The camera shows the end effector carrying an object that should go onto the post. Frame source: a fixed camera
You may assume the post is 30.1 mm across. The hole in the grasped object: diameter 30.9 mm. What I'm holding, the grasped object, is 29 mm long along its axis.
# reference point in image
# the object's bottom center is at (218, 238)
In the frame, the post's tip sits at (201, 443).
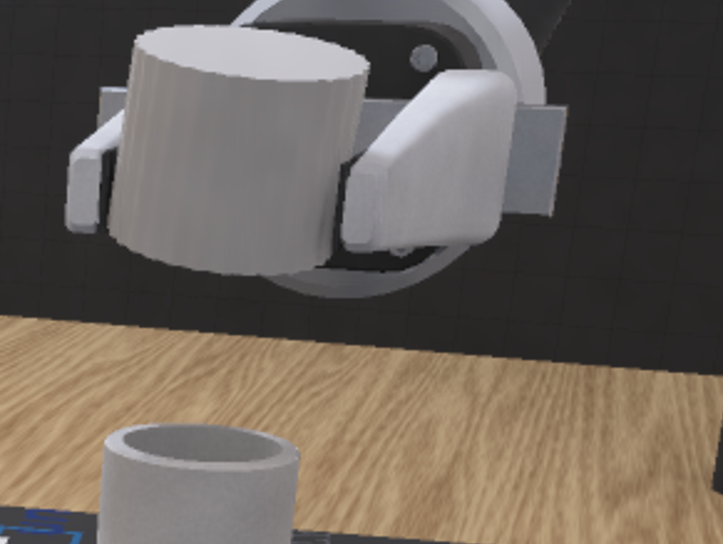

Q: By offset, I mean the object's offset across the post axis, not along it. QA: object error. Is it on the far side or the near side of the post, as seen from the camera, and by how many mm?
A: Far side, 9.0 mm
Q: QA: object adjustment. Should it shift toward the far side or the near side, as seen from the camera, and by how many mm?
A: Near side, 9.0 mm
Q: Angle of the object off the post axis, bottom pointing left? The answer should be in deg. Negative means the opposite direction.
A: 4.7
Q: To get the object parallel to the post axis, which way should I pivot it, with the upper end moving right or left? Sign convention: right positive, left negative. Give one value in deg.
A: -4.7
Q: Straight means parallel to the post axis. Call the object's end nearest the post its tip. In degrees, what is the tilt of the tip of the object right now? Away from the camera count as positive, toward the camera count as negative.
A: +9.7°
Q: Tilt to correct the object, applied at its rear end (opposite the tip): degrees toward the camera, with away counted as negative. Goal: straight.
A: -9.7°
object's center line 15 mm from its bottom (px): (235, 143)
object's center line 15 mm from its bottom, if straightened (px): (227, 139)
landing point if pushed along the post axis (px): (200, 430)
